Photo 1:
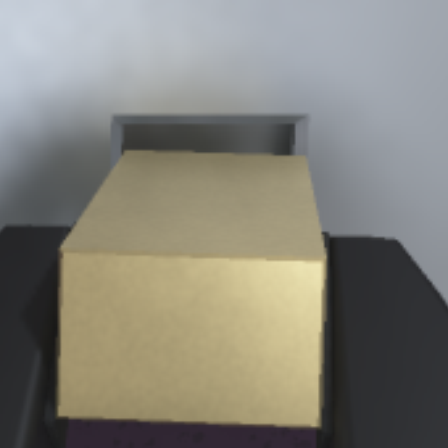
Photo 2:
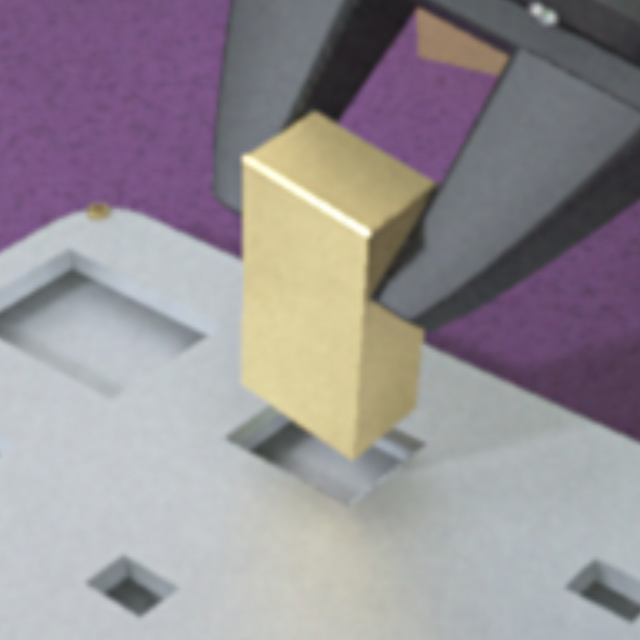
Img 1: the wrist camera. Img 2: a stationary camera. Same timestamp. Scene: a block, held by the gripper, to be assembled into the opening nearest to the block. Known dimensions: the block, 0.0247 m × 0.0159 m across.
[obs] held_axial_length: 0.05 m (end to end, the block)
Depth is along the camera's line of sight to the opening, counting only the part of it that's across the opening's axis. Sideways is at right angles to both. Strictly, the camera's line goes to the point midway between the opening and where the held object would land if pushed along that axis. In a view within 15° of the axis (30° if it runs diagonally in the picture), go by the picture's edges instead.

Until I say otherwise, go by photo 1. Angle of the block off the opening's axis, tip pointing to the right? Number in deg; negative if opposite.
8
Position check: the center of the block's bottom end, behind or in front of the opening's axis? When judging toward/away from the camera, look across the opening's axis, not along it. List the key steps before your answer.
Photo 1: tip at (214, 210), opening at (209, 182)
Photo 2: tip at (328, 397), opening at (324, 441)
Let g be the gap along the axis, d the offset away from photo 1's camera, and s the offset to the right in photo 1
s ≈ -1.1 mm
In photo 1 it looks 3.6 mm out along the axis: 0.3 g + 0.96 d + 0.01 s = 3.6
In photo 2 it looks 7.2 mm out along the axis: 0.78 g + 0.6 d + 0.2 s = 7.2
Solving: g = 8.7 mm, d = 1.0 mm
Answer: behind
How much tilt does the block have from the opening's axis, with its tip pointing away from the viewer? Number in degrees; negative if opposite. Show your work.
Tip at (214, 210)
30 mm back along its center line: (202, 275)
If it were straight, that would be at (251, 289)
The difference has a component of 33.5 px toward the viewer
At about 8.66 px/mm, that's 33.5 / 8.66 = 3.9 mm
Its rear end leans asin(3.9 / 30) = 7° that way, so its tip points away from the viewer
Answer: 7
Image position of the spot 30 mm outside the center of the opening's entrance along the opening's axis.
(243, 251)
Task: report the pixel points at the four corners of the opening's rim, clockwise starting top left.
(123, 126), (297, 125), (293, 237), (120, 240)
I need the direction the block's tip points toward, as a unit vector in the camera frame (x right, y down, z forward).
[0.02, -0.02, 1.00]
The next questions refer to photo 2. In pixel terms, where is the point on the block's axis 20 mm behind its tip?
(333, 312)
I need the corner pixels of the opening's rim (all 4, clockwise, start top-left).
(236, 437), (302, 389), (413, 445), (347, 496)
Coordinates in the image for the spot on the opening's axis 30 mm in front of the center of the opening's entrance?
(311, 296)
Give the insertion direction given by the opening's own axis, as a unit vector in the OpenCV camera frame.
[0.04, 0.83, 0.56]
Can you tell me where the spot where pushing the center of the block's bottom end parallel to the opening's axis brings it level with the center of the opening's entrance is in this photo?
(332, 438)
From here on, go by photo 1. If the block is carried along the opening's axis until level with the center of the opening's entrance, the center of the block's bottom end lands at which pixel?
(205, 192)
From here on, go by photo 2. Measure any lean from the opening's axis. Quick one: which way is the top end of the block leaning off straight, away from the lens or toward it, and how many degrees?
Toward the lens, 10°
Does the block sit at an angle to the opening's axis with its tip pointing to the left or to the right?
left
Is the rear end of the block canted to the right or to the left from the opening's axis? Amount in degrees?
5° right
